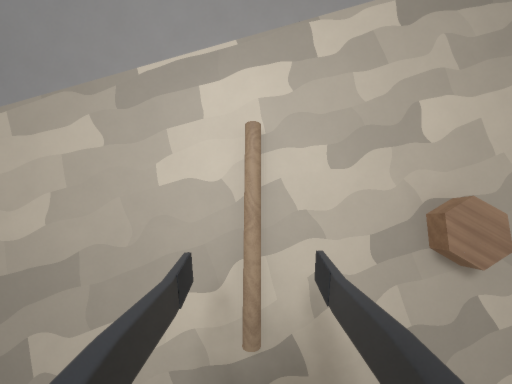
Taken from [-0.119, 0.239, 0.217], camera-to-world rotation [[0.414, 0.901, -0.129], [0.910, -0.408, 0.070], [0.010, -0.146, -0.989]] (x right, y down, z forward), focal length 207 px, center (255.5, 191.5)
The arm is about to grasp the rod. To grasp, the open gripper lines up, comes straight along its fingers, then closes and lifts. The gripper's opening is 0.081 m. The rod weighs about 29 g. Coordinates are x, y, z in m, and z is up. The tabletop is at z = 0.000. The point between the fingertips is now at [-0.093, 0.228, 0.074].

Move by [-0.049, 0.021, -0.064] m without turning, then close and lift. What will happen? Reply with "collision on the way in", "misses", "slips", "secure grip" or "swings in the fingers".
secure grip

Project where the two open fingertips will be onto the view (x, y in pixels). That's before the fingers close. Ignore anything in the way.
[212, 198] and [293, 197]

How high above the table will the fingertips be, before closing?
0.010 m

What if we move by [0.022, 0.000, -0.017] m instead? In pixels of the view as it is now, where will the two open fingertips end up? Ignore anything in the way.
[210, 291] and [322, 289]

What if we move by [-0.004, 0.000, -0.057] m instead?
[208, 249] and [295, 248]

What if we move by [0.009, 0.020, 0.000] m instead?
[225, 266] and [347, 265]

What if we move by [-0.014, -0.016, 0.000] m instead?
[162, 256] and [284, 255]
